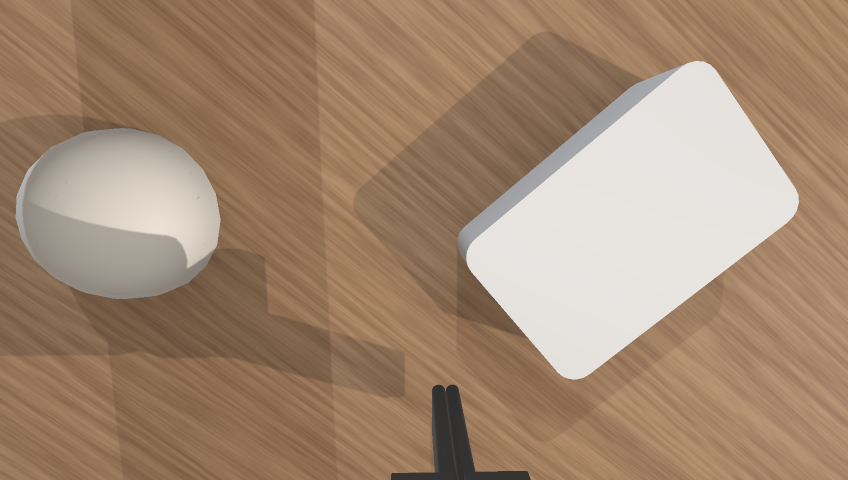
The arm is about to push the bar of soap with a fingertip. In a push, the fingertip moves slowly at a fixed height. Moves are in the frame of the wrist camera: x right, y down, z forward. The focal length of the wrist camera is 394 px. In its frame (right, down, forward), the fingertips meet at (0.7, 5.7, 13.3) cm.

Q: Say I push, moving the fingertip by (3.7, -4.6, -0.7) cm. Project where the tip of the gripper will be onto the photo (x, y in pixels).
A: (561, 273)

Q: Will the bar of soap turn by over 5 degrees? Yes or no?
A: No

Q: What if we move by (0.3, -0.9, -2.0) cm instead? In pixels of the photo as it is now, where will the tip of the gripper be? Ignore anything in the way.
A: (459, 406)
